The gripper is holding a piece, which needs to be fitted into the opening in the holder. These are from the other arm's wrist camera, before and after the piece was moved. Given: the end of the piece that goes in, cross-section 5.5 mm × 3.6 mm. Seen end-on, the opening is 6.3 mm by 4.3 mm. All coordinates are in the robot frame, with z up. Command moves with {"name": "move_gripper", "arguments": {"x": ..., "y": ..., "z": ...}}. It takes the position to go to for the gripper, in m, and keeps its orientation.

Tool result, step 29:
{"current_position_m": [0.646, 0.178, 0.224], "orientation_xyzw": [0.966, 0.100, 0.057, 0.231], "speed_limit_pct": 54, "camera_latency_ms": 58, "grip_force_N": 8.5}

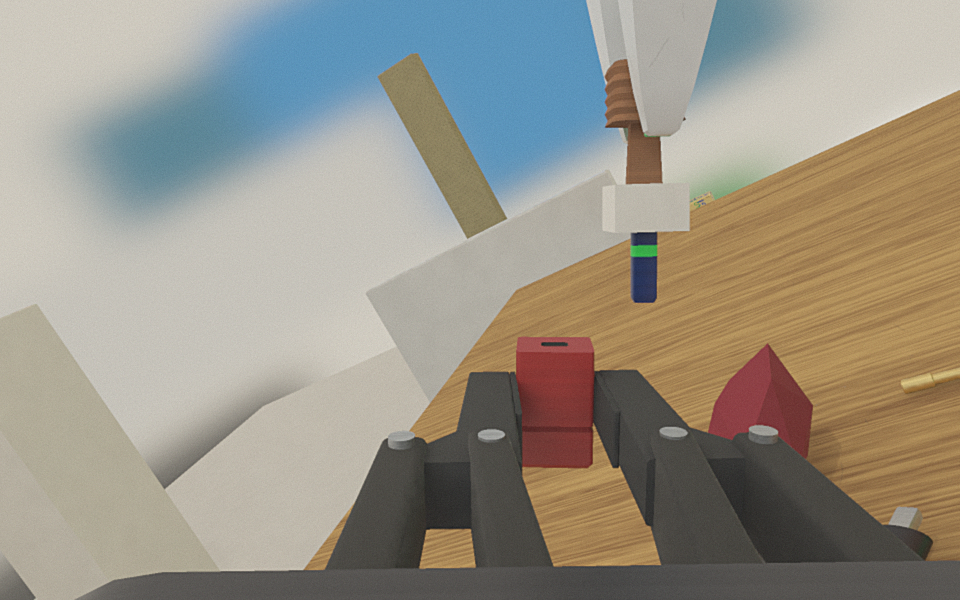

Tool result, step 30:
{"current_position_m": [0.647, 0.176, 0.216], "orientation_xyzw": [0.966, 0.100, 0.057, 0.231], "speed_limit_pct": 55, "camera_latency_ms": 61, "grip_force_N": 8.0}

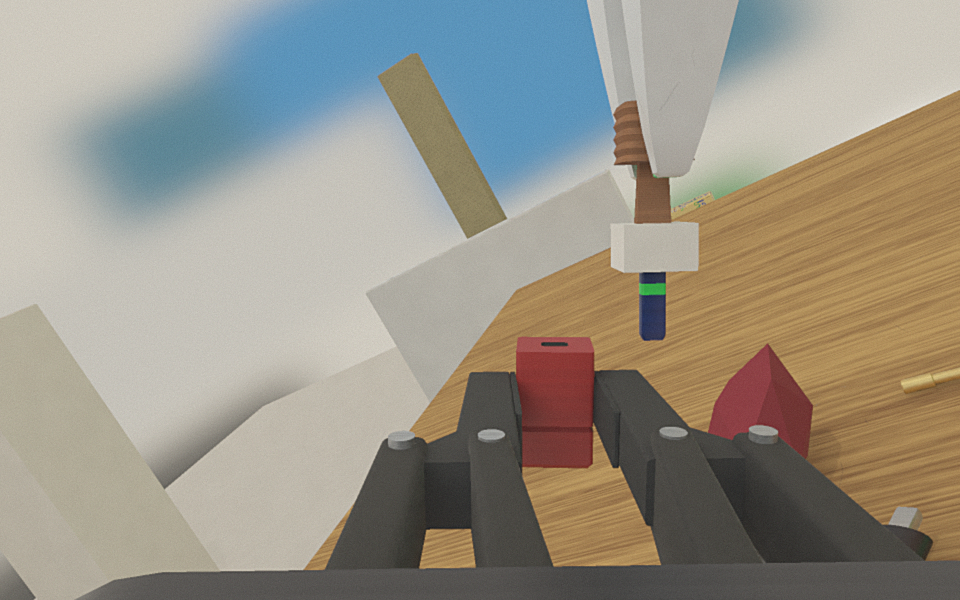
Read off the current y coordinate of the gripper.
0.176 m
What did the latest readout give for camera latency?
61 ms
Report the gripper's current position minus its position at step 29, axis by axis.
[0.001, -0.002, -0.008]
